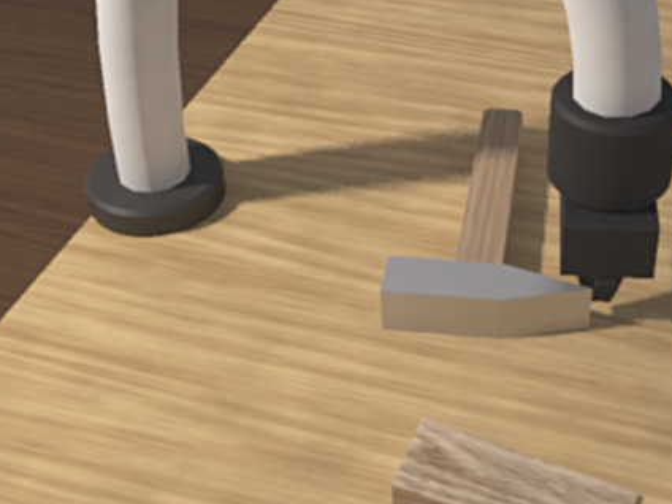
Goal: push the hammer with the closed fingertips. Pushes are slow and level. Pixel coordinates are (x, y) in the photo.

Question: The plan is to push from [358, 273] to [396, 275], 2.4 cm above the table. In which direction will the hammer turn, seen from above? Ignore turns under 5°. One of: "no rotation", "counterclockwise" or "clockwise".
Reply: no rotation

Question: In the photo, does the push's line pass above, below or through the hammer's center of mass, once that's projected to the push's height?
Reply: Through it
